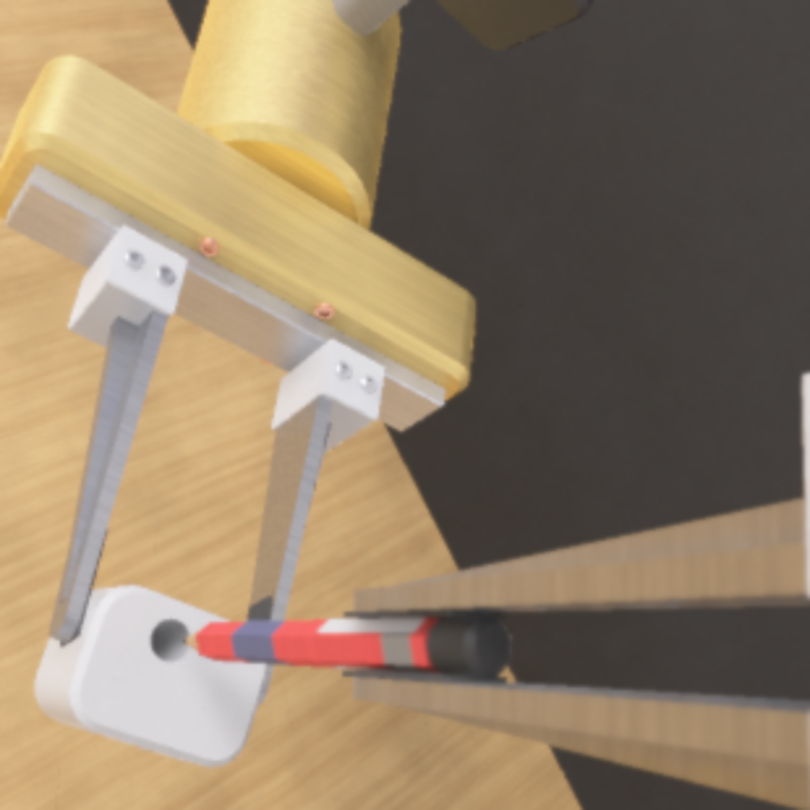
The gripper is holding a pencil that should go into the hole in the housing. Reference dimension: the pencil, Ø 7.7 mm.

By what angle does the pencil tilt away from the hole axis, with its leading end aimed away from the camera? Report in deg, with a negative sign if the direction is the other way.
0
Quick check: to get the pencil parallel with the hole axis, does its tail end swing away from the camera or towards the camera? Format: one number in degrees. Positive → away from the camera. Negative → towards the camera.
0
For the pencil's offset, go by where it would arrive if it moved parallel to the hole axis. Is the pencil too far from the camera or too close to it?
Too far from the camera, by 1.5 mm.
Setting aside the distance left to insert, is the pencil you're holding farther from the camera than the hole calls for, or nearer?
Farther
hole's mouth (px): (170, 640)
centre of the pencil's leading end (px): (184, 641)
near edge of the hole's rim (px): (150, 640)
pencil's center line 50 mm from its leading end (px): (306, 643)
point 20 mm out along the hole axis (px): (211, 641)
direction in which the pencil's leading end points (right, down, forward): [-0.47, 0.07, 0.88]
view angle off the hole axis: 22°
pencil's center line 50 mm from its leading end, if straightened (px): (306, 643)
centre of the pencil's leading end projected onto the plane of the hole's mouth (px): (177, 640)
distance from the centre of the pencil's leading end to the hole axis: 1.5 mm
